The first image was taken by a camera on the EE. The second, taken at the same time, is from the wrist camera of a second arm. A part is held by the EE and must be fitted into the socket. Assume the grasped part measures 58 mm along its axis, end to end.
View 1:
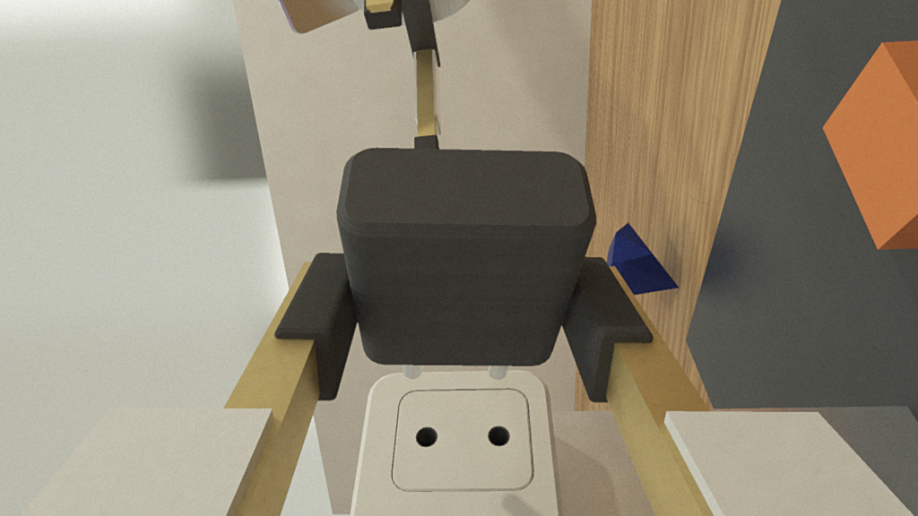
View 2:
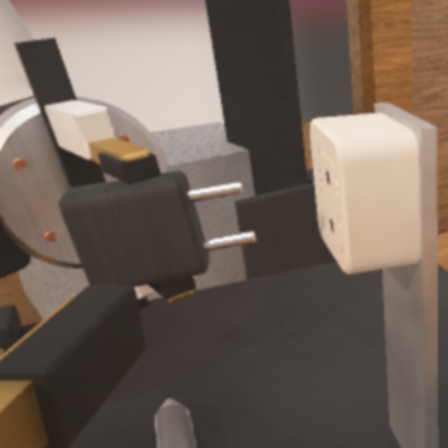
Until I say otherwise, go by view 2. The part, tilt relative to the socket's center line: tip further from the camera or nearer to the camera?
nearer
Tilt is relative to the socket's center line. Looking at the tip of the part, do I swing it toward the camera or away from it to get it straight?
Away
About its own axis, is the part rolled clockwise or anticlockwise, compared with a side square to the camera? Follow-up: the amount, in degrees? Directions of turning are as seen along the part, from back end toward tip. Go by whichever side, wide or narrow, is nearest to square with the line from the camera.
16.9° clockwise
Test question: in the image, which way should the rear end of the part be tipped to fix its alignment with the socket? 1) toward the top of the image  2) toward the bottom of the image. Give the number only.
1
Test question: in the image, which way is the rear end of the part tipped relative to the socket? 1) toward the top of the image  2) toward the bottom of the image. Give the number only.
2
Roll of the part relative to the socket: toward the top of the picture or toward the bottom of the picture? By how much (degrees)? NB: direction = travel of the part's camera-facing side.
1.4° up
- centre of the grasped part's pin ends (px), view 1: (455, 371)
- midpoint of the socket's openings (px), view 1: (462, 436)
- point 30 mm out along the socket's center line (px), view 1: (455, 371)
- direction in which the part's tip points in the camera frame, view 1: [-0.03, 0.62, 0.78]
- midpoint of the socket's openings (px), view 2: (330, 202)
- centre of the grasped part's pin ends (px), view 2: (249, 212)
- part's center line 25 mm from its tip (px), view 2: (178, 225)
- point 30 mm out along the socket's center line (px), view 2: (249, 212)
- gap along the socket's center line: 30 mm
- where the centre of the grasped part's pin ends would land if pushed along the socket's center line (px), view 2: (329, 202)
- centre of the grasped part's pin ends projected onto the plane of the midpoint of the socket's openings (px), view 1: (462, 436)
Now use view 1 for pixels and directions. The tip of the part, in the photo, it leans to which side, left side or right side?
left
